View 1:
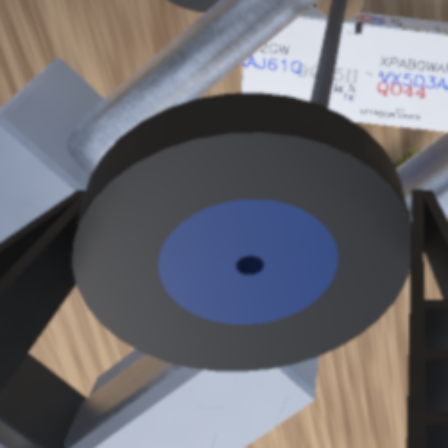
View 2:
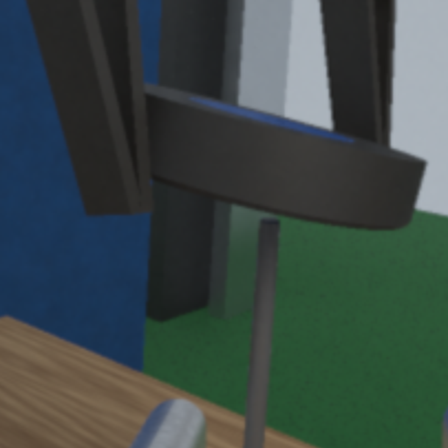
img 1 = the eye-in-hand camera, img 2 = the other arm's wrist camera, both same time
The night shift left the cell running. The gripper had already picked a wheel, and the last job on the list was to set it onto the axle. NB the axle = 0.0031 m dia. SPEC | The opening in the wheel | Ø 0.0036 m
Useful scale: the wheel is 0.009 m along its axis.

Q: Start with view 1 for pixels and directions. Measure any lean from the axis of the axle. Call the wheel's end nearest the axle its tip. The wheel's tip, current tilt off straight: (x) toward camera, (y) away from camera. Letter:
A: x
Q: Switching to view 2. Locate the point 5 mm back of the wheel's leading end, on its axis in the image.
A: [265, 148]
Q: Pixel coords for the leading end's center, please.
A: [256, 184]
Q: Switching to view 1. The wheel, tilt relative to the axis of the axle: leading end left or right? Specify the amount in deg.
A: Left, 11°
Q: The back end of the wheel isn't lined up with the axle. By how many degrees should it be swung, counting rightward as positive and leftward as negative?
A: -11°
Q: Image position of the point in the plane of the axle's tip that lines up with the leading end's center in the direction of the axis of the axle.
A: [256, 189]
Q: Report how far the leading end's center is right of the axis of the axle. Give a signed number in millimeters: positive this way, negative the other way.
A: -6.2
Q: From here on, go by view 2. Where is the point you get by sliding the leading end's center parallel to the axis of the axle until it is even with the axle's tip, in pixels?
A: [253, 232]
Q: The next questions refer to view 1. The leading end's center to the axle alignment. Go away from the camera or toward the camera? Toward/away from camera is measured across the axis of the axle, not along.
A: Toward
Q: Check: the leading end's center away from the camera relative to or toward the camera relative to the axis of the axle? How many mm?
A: Away, 5.7 mm
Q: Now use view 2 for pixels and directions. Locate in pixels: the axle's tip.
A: [270, 218]
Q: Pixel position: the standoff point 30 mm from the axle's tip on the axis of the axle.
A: [285, 10]
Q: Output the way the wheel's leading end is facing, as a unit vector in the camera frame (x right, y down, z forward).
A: [-0.26, 0.96, 0.05]
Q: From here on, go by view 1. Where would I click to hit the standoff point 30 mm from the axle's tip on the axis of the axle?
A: [277, 322]
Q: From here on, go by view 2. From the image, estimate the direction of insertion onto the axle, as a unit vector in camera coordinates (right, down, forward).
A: [-0.09, 0.99, 0.14]
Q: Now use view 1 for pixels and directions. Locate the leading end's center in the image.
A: [249, 217]
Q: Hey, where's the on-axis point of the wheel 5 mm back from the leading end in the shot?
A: [249, 243]
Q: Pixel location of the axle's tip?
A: [307, 167]
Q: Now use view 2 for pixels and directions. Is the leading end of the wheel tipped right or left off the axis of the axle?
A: Left
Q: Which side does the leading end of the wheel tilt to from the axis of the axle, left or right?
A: Left
